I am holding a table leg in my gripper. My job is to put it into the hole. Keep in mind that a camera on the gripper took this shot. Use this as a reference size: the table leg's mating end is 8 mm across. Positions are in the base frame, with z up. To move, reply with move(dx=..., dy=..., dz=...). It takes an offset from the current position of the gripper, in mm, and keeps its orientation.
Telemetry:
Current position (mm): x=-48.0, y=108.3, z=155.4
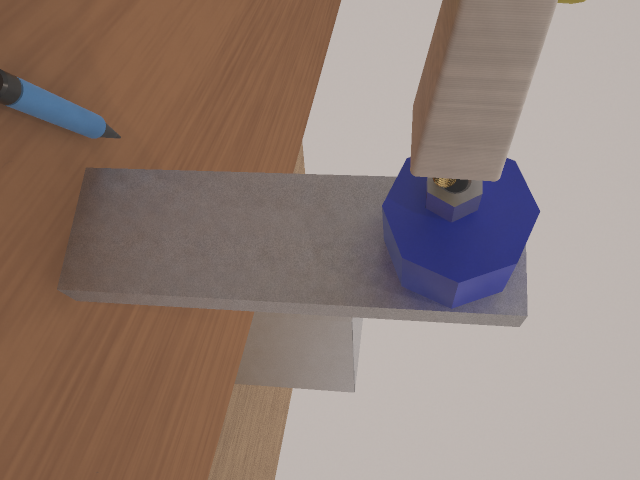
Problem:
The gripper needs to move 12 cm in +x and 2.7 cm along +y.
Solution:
move(dx=120.0, dy=27.0, dz=0.0)
